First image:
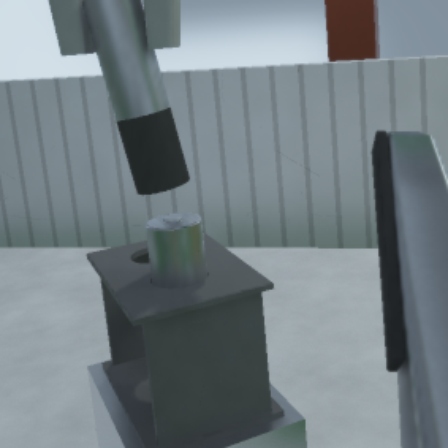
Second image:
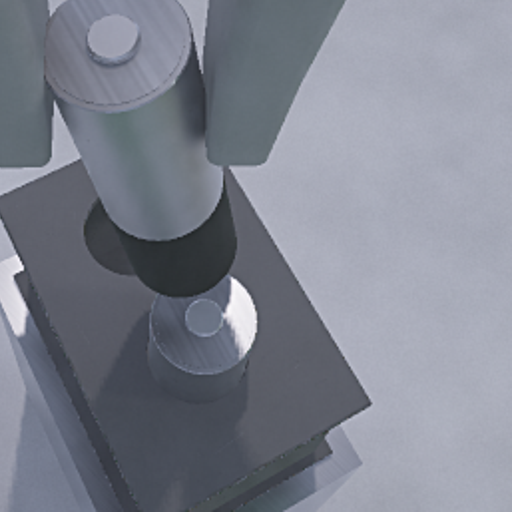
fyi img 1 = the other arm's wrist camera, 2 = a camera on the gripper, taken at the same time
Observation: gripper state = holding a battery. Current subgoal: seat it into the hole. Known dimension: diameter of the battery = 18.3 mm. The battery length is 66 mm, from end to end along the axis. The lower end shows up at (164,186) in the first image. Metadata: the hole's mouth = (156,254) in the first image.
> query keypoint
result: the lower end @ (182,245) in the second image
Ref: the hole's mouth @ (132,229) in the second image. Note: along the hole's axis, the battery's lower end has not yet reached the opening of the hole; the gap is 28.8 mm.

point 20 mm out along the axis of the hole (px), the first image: (150,201)
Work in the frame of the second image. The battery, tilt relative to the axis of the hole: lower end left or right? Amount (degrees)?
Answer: right, 9°
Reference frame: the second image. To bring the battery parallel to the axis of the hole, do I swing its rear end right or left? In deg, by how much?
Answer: right, 9°
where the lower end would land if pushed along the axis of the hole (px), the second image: (176,299)
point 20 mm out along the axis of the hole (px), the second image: (132,187)
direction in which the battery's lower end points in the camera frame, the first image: [0.23, 0.95, 0.19]
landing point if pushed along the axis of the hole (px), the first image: (173,267)
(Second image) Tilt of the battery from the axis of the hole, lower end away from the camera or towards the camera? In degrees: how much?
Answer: 0°
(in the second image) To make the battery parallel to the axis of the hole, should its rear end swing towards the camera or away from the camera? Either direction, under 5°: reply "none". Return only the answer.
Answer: none
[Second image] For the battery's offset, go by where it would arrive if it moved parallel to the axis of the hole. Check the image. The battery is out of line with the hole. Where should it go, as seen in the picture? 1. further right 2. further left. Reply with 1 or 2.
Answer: 2
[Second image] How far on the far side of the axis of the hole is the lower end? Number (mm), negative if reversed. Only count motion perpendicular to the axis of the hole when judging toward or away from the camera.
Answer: -13.7
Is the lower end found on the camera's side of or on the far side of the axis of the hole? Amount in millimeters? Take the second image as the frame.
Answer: camera's side, 13.7 mm
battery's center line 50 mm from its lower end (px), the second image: (134,103)
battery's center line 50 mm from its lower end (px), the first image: (122,40)
